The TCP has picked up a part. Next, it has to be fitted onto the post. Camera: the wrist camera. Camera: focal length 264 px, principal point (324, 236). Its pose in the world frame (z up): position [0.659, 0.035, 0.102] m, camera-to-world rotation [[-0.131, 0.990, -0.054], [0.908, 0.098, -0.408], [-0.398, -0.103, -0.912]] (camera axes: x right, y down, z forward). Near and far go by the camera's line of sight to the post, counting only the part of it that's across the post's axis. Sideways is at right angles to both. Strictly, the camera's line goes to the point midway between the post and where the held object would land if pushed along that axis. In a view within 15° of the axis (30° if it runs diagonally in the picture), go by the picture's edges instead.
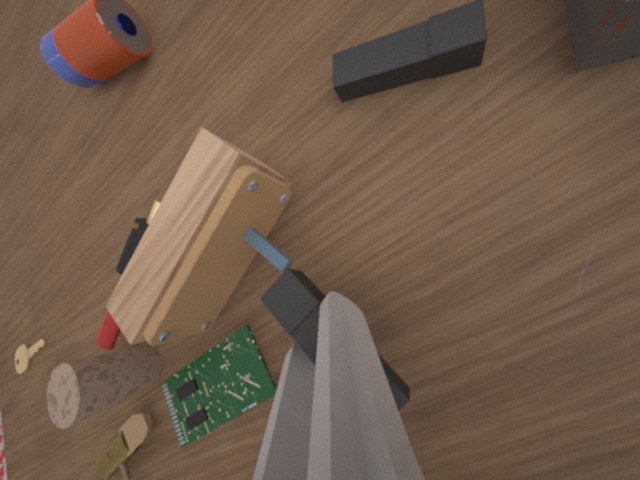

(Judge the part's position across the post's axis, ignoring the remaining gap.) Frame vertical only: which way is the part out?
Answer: Toward the bottom
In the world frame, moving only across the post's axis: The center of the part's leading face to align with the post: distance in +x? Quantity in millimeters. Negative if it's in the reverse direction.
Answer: -4.8
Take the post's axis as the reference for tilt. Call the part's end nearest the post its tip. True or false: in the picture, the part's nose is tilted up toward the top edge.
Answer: True
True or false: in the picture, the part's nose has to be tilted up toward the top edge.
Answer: False
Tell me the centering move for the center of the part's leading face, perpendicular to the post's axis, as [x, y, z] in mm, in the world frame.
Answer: [-4.8, 2.6, -2.8]
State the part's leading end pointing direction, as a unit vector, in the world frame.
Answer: [-0.56, -0.83, 0.00]
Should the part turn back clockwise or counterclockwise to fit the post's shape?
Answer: counterclockwise
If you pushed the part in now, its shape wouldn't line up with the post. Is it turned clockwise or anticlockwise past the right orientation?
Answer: It's turned clockwise past it.
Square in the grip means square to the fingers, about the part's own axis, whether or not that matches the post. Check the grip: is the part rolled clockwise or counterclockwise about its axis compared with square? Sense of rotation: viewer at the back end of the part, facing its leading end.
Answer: clockwise
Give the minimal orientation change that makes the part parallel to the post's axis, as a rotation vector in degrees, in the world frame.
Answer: [0, 0, 6]
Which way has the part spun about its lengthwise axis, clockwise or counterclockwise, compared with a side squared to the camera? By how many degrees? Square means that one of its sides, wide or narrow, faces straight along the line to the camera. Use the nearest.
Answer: 19° counterclockwise
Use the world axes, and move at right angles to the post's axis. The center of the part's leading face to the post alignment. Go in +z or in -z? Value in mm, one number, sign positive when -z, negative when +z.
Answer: +2.8
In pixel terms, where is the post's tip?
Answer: (288, 267)
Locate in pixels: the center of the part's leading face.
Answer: (281, 284)
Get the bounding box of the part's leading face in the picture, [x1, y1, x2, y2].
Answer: [258, 267, 302, 299]
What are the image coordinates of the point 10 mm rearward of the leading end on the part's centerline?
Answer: (299, 304)
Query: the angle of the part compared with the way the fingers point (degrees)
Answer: 62
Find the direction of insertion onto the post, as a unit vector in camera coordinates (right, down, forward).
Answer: [-0.74, -0.55, 0.39]
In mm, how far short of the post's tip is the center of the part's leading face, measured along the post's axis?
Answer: 2.7 mm
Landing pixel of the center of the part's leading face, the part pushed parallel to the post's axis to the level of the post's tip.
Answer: (276, 279)
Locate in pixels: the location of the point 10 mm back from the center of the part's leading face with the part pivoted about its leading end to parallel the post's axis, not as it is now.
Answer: (301, 301)
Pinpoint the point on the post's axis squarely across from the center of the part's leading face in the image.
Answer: (293, 271)
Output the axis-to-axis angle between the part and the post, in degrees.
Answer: 6
